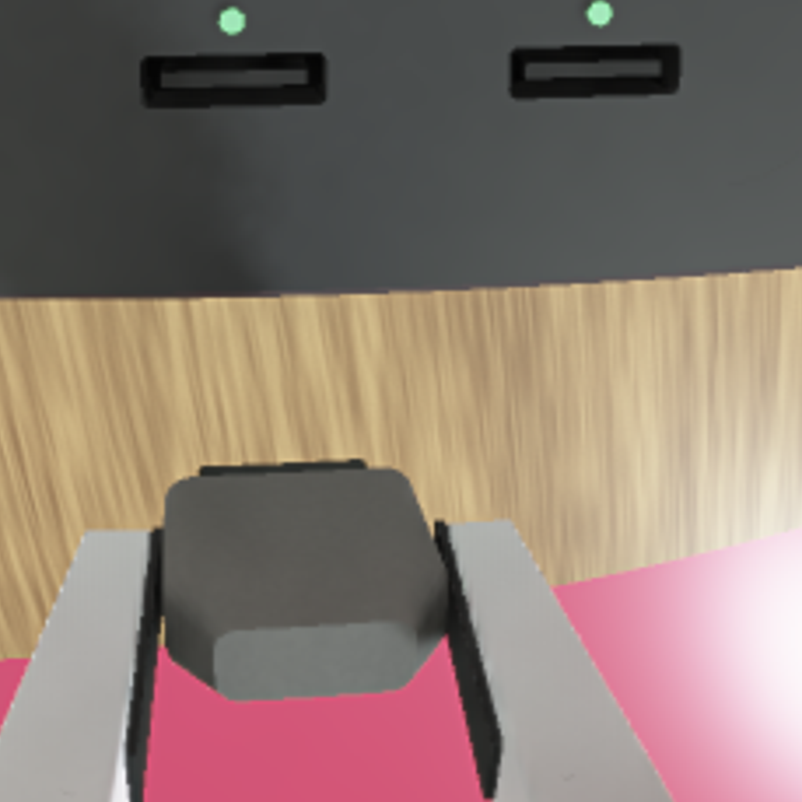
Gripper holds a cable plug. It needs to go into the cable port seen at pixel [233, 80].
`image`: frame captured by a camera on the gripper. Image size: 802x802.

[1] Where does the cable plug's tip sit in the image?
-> (282, 482)
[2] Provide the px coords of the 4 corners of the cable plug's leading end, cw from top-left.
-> (196, 465), (366, 457), (365, 498), (198, 506)
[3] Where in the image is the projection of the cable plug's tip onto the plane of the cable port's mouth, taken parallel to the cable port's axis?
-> (281, 463)
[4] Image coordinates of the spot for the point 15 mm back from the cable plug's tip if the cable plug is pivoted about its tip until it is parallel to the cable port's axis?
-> (286, 580)
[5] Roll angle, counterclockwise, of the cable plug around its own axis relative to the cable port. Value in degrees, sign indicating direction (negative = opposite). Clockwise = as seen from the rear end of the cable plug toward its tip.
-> -0.5
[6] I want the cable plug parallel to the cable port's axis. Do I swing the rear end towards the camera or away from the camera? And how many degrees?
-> 4.9° away
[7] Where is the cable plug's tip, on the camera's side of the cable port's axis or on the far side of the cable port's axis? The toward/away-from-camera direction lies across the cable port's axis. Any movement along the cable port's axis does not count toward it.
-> Far side
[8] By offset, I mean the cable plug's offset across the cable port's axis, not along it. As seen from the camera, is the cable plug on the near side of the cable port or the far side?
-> far
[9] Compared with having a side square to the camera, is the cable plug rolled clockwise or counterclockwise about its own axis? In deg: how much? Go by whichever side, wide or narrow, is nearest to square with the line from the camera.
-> 8.7° clockwise
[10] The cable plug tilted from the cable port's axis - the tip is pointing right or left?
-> Left
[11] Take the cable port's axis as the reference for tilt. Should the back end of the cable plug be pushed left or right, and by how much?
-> Left, 3.3°
